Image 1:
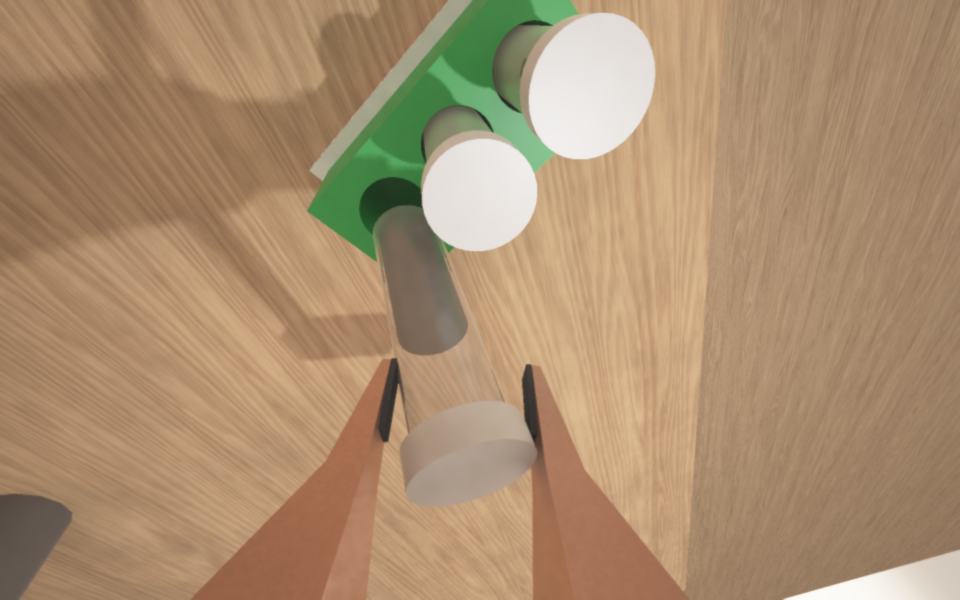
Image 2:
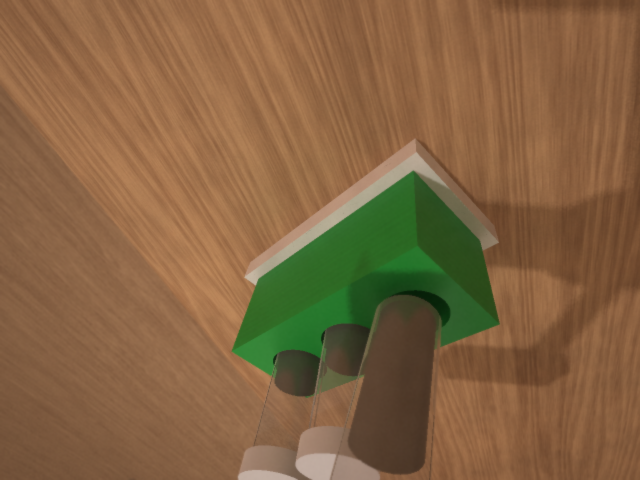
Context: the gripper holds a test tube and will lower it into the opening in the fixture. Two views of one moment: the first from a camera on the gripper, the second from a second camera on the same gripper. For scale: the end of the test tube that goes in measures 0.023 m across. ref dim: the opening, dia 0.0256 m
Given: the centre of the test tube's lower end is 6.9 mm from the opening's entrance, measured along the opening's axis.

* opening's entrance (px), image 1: x=395, y=211
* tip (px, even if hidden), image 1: x=405, y=232
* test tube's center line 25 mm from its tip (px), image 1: x=417, y=275
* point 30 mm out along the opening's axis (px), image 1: x=393, y=250
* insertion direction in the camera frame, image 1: [-0.15, -0.57, 0.81]
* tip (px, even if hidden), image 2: x=407, y=318
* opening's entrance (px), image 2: x=414, y=313
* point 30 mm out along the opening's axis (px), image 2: x=417, y=388
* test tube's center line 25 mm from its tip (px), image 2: x=398, y=374
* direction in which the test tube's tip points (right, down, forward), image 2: [0.29, -0.51, 0.81]
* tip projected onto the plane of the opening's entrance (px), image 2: x=407, y=303
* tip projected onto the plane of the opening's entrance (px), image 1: x=405, y=224
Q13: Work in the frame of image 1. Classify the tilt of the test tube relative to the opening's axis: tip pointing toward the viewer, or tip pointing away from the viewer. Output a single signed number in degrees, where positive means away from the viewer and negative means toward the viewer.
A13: -7
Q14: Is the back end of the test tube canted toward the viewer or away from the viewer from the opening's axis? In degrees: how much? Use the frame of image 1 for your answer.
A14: 7° away
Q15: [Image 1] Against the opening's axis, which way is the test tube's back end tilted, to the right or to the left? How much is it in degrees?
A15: 9° right
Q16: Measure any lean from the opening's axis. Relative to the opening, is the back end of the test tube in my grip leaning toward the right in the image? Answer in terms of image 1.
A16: Yes
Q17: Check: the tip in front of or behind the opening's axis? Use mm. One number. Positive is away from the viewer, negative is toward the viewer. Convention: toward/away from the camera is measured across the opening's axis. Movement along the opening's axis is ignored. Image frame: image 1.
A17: 5
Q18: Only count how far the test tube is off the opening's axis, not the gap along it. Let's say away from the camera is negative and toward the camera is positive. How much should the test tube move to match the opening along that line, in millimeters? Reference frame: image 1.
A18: +5 mm
